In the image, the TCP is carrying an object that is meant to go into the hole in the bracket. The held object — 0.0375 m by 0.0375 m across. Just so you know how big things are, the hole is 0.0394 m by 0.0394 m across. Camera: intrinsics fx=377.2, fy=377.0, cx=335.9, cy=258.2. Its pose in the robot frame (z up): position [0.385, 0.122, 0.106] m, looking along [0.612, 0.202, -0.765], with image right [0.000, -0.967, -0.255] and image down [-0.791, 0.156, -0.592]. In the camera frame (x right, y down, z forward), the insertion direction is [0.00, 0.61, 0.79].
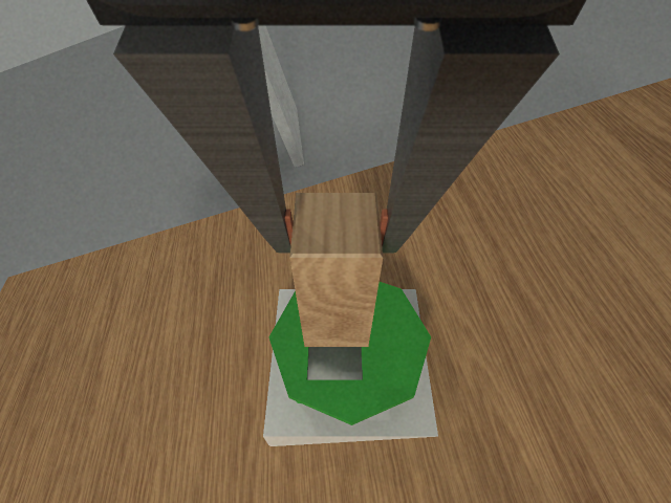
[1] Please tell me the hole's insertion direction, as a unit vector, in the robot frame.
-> [0.00, 0.26, -0.97]

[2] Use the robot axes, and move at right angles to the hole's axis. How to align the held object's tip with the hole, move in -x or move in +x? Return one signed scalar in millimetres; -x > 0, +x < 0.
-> 0

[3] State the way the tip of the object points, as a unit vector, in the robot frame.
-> [0.02, 0.26, -0.97]
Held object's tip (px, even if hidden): (336, 319)
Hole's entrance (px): (334, 353)
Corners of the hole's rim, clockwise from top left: (309, 329), (360, 329), (363, 380), (306, 380)
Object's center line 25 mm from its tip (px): (336, 298)
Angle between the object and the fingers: 9°
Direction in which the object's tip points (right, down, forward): [0.00, 0.60, 0.80]
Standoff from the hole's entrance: 52 mm
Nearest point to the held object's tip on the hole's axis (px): (334, 318)
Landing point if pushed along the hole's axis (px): (336, 353)
